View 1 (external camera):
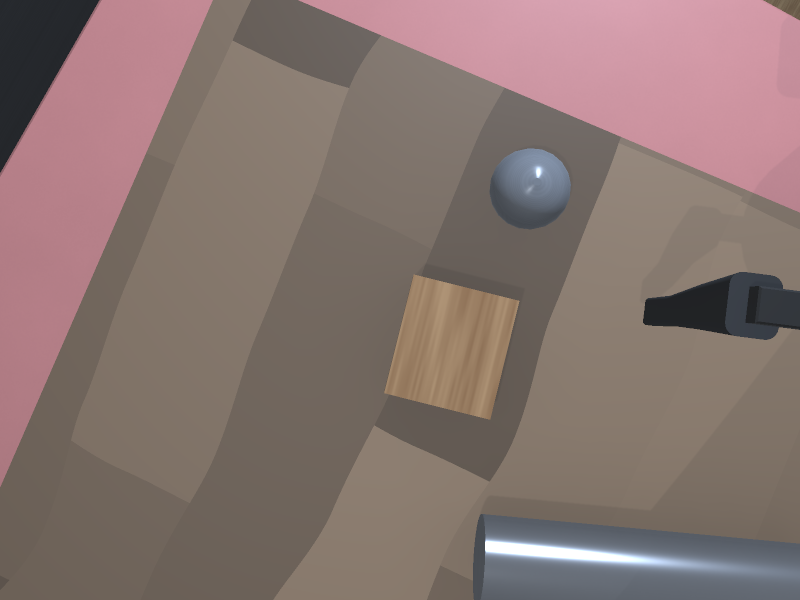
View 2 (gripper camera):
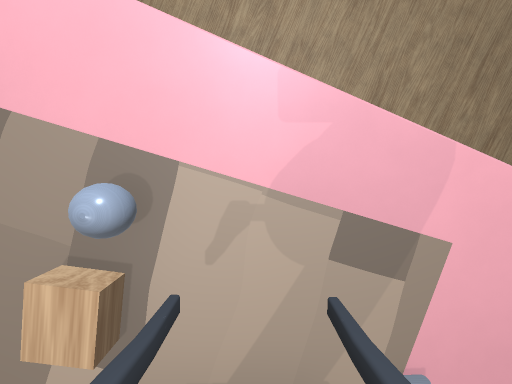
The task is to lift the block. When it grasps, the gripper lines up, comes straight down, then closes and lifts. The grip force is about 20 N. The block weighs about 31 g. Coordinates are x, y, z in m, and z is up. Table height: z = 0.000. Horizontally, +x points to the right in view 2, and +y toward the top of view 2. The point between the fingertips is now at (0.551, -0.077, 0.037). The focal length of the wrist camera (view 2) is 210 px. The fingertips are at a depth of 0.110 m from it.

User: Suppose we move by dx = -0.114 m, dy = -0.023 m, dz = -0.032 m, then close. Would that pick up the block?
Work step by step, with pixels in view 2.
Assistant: Open fingertips: (29, 308) and (142, 309)
Their height above the table: 0.005 m
Way in: clear.
The fingers overlap it by 0.019 m from their tips.
Width at the pads: 0.044 m
Once gripped, the pads press on it about 5° from head-on.
Weight: about 31 g
Center of mass: (76, 313), 0.001 m horizontally from the middle of where it's gripped
The pads can hold that.
Answer: Yes.
